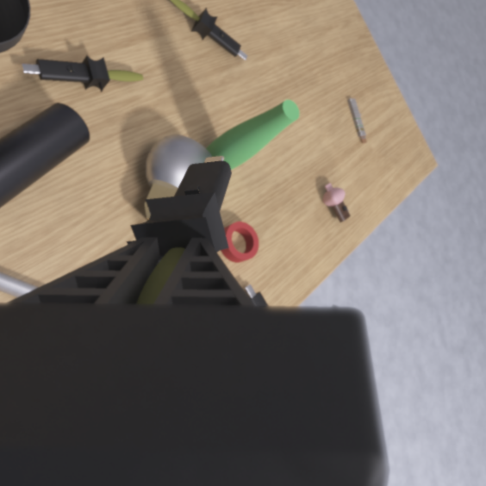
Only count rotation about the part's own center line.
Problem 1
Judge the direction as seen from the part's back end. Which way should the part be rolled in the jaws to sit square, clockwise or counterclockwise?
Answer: clockwise
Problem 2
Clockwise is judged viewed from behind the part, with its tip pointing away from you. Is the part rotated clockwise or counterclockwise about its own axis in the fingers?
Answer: counterclockwise
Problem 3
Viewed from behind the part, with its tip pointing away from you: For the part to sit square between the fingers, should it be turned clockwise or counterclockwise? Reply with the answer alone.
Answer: clockwise
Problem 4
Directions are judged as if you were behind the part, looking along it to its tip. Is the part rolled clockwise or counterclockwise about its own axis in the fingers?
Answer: counterclockwise
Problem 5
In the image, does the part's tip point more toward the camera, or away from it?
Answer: away
